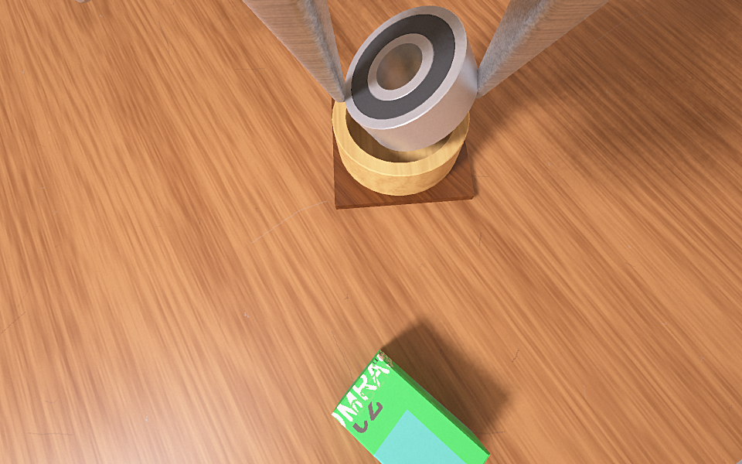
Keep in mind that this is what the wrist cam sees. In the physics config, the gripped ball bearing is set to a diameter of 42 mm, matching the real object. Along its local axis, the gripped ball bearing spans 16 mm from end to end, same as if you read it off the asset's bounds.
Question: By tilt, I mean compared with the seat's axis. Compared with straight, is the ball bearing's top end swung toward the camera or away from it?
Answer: The top end is swung toward the camera.

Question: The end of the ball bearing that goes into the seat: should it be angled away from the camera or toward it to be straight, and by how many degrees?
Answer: Toward the camera, 5.4°

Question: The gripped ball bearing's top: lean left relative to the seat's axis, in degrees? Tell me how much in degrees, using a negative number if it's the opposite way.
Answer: +28.0

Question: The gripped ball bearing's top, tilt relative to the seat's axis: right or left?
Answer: Left
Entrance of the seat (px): [400, 113]
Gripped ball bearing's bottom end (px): [417, 95]
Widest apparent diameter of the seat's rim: 110 px
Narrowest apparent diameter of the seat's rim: 93 px
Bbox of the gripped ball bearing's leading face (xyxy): [367, 41, 479, 151]
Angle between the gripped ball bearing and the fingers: 30.9°
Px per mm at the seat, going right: 2.6
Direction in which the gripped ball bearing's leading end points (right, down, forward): [0.51, 0.22, 0.83]
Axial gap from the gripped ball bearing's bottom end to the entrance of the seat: 10 mm
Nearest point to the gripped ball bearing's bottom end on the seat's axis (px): [401, 95]
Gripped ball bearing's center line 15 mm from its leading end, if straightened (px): [422, 61]
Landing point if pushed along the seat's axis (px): [415, 114]
